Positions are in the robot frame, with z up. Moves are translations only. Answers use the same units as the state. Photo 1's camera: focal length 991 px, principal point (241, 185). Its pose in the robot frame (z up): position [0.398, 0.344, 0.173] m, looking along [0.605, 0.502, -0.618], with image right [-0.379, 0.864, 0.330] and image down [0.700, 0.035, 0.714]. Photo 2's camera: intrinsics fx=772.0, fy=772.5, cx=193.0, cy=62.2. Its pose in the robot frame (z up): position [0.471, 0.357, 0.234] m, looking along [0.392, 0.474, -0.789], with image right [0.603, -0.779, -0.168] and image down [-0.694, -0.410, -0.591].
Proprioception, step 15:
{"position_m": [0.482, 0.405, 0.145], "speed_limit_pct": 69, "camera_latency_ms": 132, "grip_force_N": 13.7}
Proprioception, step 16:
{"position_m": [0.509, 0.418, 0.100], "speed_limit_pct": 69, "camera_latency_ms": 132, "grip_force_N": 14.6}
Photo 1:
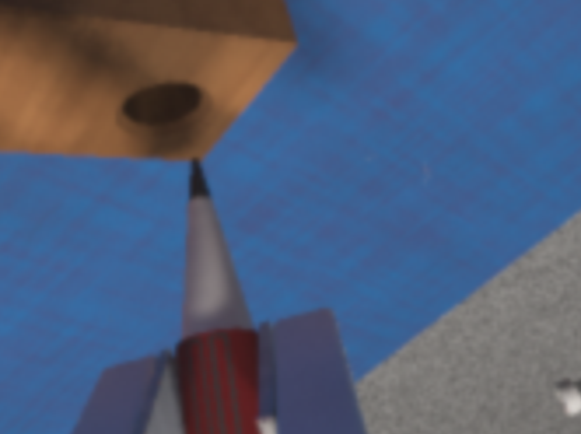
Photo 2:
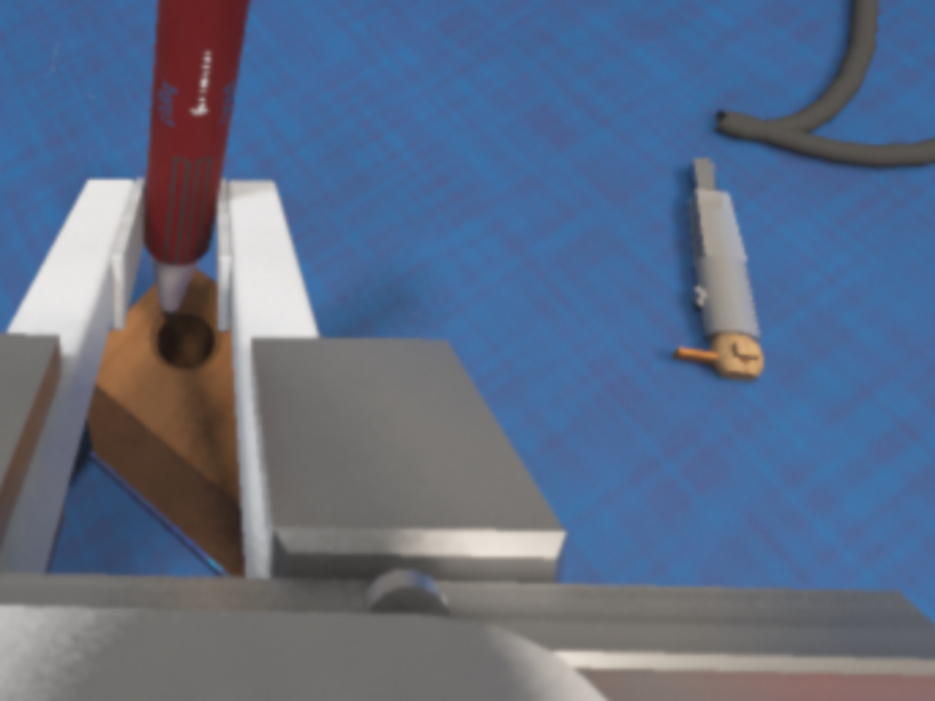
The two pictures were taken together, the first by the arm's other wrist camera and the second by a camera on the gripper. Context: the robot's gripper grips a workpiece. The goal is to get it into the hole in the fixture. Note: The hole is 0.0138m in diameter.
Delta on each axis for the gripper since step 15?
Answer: [0.027, 0.013, -0.045]

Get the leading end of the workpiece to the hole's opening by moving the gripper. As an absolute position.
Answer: [0.511, 0.418, 0.086]
